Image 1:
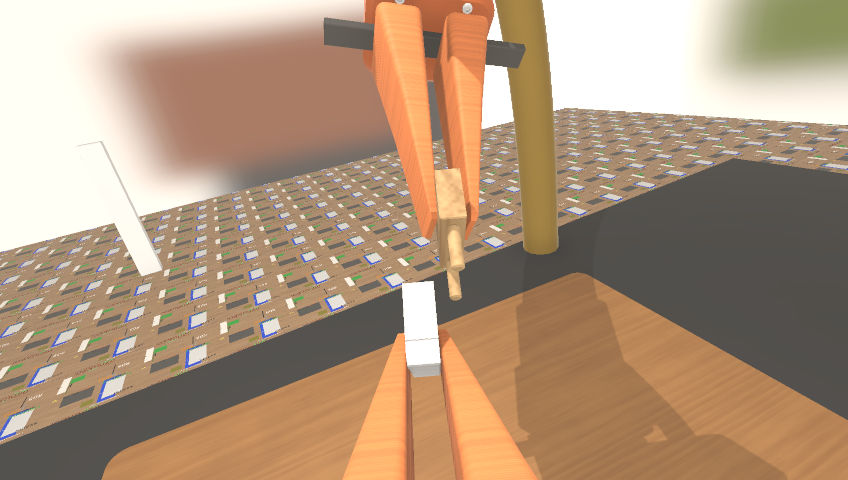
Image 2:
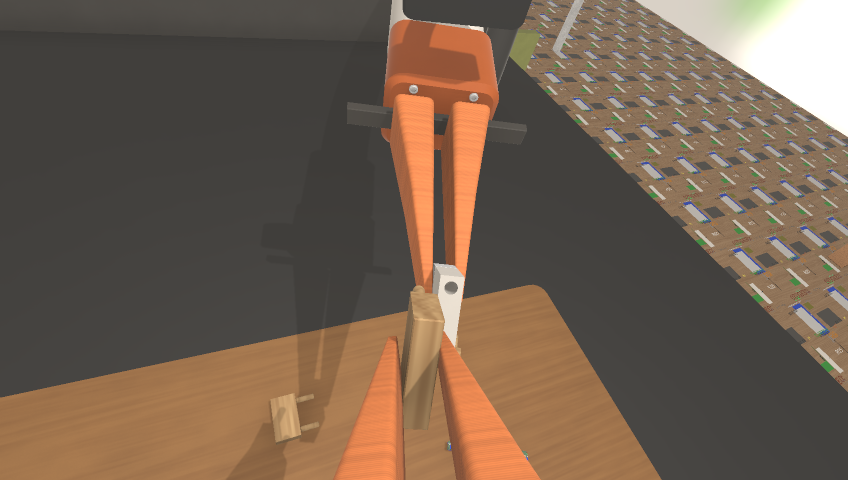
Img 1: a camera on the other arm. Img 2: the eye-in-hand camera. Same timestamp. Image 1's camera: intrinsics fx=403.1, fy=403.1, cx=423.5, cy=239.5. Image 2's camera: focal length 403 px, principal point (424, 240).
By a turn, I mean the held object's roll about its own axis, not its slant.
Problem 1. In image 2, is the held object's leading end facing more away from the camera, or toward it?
away
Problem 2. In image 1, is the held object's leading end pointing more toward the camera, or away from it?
toward
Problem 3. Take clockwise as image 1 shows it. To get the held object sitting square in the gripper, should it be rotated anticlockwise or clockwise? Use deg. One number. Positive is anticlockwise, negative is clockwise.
-12
